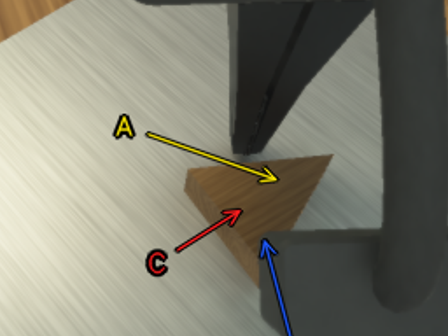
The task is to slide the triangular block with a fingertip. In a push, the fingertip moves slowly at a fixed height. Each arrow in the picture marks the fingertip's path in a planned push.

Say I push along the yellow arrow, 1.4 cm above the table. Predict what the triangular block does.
It slides, and turns clockwise by about 5° (seen from above).
